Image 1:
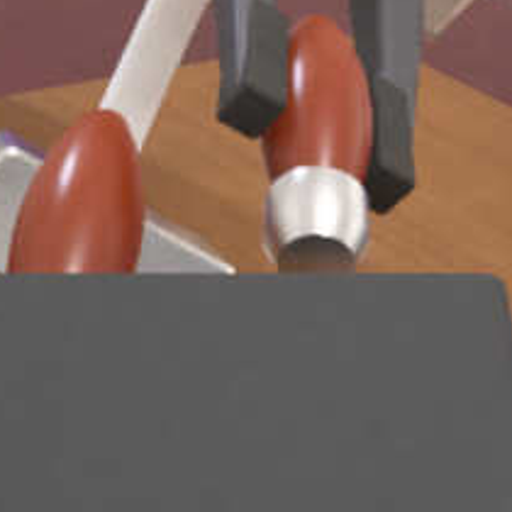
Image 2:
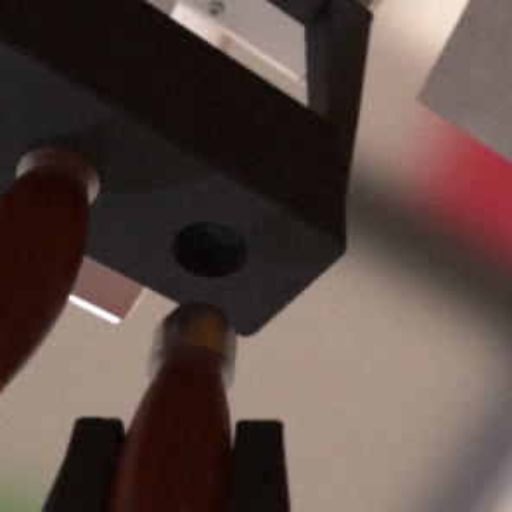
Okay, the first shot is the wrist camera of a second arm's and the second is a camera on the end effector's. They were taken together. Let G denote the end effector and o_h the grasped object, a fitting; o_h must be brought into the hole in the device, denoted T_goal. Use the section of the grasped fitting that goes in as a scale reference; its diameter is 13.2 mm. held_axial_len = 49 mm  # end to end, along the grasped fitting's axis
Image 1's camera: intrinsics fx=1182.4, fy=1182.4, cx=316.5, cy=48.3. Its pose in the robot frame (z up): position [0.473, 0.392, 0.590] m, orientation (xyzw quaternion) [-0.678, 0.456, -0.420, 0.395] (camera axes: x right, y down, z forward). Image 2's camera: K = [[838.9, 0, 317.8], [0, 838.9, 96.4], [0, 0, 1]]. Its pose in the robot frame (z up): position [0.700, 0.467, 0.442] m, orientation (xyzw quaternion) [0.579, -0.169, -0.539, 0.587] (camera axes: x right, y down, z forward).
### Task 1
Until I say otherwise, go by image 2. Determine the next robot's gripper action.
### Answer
It's lined up and straight, so slide it straight in.
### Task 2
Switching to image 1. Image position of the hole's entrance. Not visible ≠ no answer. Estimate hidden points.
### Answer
(316, 370)
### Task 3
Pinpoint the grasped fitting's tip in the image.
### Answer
(315, 262)
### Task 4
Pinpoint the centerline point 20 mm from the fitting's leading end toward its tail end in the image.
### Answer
(316, 155)
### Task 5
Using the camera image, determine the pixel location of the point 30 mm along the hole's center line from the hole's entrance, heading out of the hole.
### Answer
(316, 186)
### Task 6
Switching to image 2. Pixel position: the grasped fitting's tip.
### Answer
(198, 321)
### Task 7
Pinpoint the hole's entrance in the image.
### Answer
(210, 250)
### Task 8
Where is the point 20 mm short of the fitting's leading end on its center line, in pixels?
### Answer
(181, 432)
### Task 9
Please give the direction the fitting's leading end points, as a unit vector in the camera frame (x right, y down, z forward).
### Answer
[0.00, -0.55, 0.83]
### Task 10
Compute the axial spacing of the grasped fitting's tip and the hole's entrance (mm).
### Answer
16
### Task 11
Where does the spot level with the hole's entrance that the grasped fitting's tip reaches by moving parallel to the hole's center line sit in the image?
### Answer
(209, 250)
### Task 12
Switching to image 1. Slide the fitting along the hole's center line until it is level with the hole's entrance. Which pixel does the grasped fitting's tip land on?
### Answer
(315, 370)
